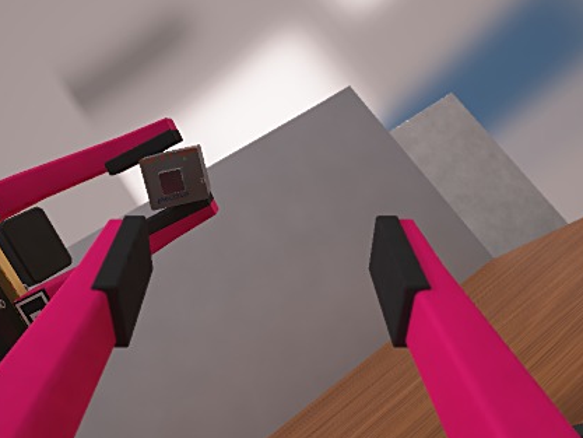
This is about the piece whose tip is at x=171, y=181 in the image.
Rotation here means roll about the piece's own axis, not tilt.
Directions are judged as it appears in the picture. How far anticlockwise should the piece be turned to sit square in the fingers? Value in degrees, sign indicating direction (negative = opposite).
+14
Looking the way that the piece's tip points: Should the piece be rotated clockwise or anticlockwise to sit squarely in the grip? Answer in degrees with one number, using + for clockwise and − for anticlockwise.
+14
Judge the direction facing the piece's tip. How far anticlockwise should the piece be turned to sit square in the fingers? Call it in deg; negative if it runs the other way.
+14
